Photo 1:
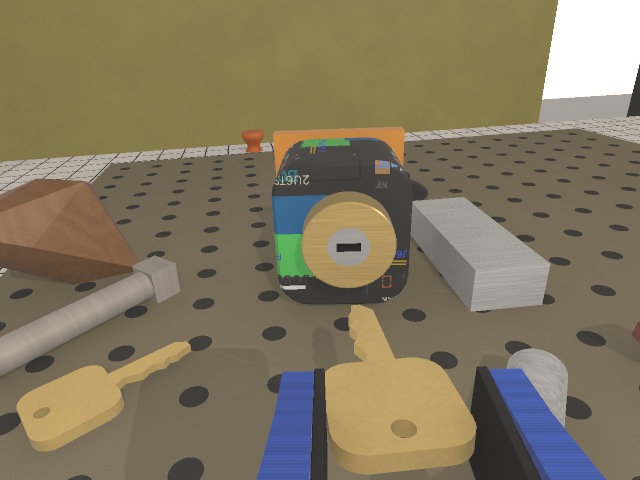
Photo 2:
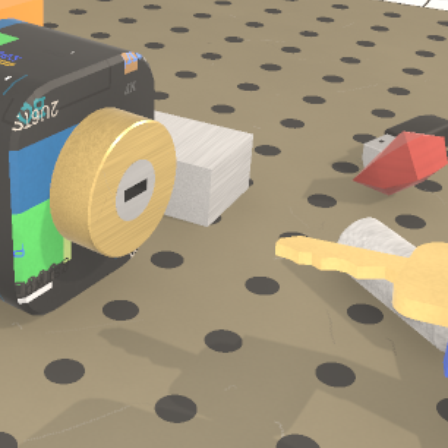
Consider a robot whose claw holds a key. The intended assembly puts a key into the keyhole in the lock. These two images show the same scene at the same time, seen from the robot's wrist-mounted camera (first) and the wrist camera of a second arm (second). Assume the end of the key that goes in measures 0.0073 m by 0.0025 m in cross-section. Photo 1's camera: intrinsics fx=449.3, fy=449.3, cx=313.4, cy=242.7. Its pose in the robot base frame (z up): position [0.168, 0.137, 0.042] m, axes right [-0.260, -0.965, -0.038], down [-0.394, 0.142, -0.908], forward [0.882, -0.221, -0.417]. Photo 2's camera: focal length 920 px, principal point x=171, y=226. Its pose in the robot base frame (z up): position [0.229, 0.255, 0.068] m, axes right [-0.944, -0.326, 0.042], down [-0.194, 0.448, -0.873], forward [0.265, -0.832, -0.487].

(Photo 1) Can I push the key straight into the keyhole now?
Not yet. Swing the key's rear end 7 deg left and 5 deg farther from the camera, pivoting on its leading end. Shift the key 1 mm closer to the camera. Then guide it straight in.
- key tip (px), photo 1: x=355, y=309
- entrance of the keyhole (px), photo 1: x=348, y=247
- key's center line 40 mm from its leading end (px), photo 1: x=399, y=427
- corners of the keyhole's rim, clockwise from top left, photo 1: x=336, y=243, x=361, y=243, x=361, y=251, x=336, y=251
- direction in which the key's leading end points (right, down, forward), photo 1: [-0.09, -0.33, 0.94]
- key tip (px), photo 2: x=277, y=246
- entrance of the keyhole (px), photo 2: x=135, y=190
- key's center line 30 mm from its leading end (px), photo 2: x=437, y=280
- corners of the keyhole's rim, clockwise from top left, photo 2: x=124, y=190, x=146, y=177, x=146, y=190, x=124, y=202
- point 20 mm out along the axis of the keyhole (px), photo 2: x=217, y=220
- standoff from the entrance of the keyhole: 34 mm
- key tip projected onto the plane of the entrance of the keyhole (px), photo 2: x=135, y=193
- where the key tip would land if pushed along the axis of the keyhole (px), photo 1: x=349, y=249

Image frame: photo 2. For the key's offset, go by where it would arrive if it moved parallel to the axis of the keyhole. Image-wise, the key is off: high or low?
Low
